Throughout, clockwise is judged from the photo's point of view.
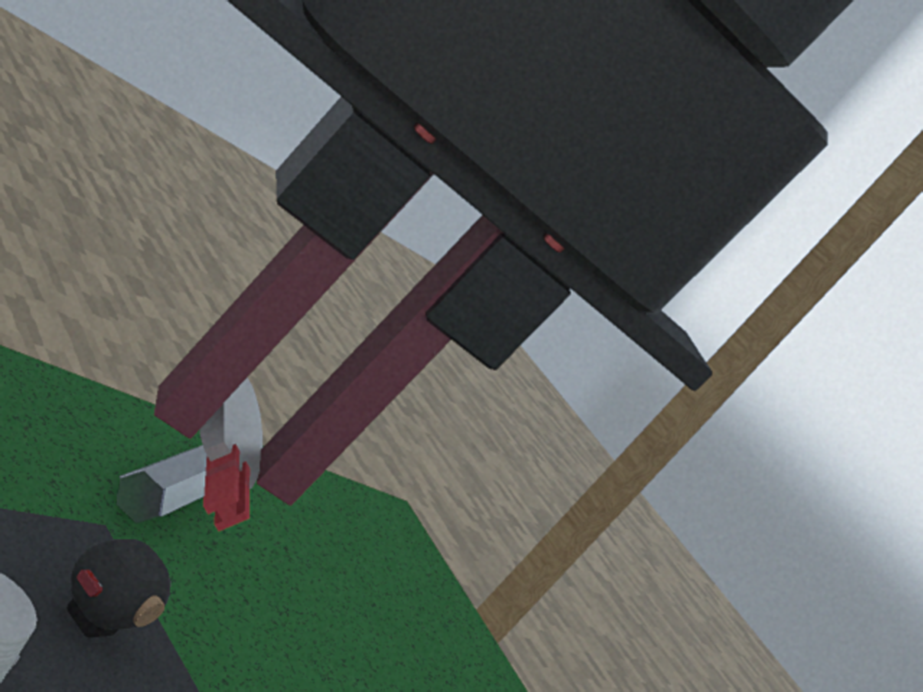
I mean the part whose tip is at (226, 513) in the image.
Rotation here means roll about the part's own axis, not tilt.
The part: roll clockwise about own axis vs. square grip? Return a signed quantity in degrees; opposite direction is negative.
25

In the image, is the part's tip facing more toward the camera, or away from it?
Toward
